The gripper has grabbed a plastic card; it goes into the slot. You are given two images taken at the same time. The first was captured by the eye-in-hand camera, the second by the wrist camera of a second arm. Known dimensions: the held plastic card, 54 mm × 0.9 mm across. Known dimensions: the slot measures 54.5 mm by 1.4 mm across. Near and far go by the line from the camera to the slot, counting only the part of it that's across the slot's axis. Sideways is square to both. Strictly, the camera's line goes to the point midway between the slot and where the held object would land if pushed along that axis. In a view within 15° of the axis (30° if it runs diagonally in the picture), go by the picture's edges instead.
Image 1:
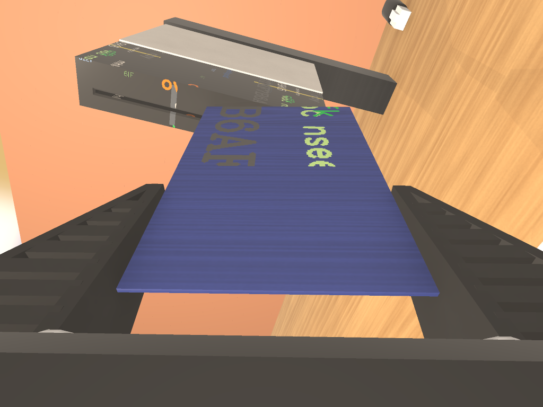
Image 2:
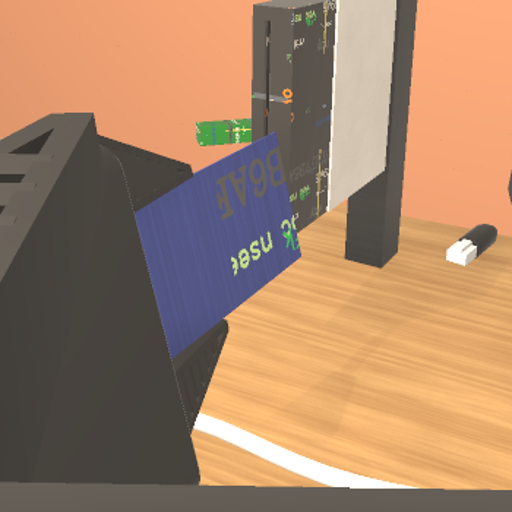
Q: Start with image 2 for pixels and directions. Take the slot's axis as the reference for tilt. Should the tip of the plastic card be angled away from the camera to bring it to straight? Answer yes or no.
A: yes
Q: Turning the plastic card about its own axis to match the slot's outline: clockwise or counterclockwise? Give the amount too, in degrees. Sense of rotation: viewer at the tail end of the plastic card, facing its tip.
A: Clockwise, 14°
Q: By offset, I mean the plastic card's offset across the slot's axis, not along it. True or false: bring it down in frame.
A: False
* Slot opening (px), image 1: [166, 109]
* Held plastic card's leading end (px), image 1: [278, 107]
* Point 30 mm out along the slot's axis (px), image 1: [136, 139]
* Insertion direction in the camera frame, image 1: [0.04, -0.56, 0.83]
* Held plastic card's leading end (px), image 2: [288, 195]
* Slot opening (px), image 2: [266, 90]
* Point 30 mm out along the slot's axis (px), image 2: [225, 107]
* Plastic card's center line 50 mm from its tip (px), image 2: [216, 242]
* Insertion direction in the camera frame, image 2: [0.48, -0.28, 0.83]
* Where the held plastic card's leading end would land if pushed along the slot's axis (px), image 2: [289, 194]
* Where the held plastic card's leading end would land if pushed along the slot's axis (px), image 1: [278, 106]
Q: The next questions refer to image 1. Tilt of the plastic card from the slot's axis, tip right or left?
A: Left
